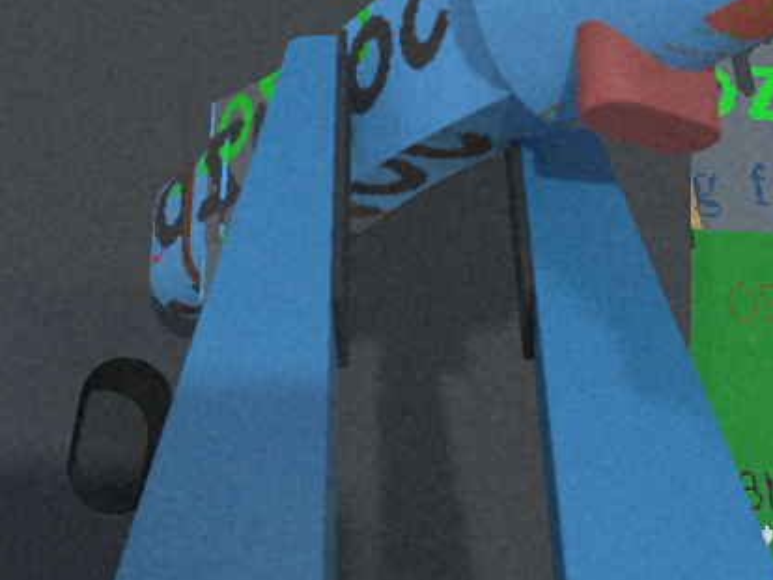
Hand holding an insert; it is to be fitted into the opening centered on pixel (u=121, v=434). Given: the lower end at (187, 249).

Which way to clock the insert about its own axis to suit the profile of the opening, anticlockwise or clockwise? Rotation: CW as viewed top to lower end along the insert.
Clockwise
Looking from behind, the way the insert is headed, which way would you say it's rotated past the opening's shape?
Counterclockwise.
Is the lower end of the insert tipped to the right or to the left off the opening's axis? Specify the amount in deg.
Left, 12 degrees
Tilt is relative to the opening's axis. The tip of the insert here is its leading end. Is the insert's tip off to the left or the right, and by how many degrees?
The left, 12°
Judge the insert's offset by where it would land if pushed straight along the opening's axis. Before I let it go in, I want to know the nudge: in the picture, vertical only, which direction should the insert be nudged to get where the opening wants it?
Down
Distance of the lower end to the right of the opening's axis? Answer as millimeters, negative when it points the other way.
1.7
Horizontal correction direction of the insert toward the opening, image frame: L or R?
L
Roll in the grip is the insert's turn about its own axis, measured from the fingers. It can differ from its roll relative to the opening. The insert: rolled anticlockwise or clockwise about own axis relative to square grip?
Clockwise
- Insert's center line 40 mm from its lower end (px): (466, 44)
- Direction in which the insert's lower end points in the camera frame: [-0.57, 0.39, 0.72]
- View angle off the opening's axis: 19 degrees
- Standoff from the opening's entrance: 11.2 mm
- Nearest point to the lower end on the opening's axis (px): (151, 394)
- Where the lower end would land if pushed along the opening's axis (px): (155, 296)
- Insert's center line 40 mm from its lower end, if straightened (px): (346, 9)
